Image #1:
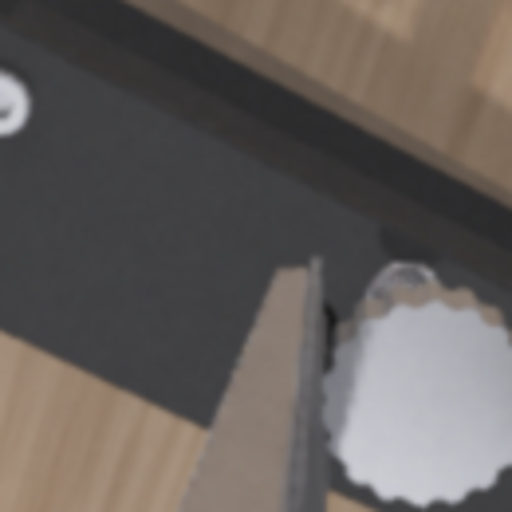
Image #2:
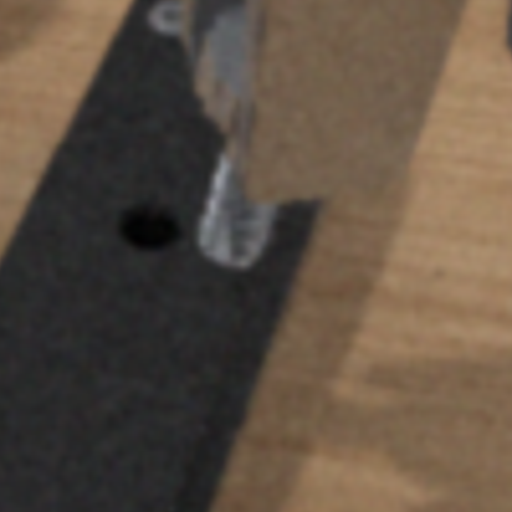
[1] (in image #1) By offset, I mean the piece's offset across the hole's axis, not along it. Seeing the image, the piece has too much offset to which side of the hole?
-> The right

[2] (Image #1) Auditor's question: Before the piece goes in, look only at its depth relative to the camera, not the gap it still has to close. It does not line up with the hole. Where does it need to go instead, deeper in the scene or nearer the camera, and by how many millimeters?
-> Deeper in the scene, 5.6 mm

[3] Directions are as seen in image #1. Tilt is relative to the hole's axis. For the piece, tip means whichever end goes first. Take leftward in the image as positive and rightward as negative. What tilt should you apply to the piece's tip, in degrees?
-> -2.9°

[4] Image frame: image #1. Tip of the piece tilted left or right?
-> Left

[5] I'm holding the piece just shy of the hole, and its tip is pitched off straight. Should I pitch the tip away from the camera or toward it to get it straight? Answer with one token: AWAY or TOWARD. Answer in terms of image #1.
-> TOWARD

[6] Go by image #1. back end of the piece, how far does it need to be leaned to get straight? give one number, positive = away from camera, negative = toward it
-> +7.4°
